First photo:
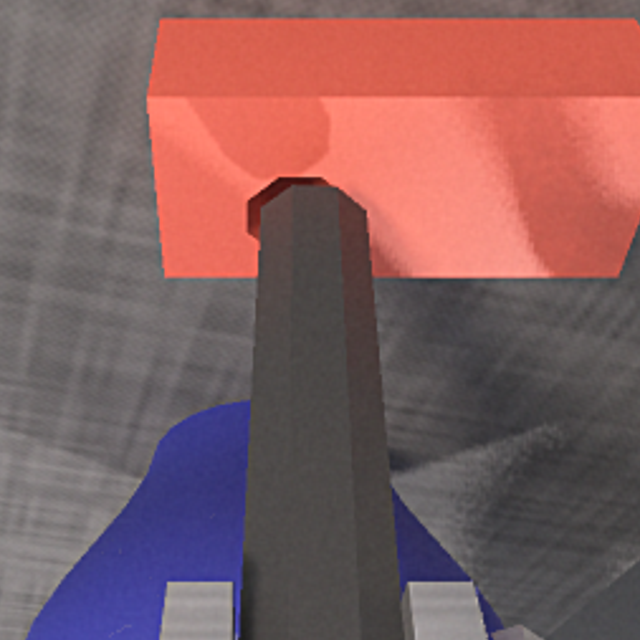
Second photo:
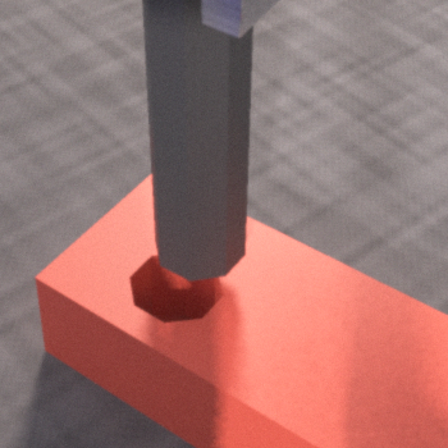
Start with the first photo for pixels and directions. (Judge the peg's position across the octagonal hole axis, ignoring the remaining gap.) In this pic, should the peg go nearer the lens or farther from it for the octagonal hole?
Farther

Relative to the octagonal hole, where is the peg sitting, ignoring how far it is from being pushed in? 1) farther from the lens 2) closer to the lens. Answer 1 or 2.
2

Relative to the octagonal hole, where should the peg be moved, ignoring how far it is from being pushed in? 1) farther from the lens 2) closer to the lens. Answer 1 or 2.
1

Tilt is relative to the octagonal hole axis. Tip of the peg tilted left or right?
Right

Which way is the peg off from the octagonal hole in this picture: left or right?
right

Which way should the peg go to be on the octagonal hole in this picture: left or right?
left
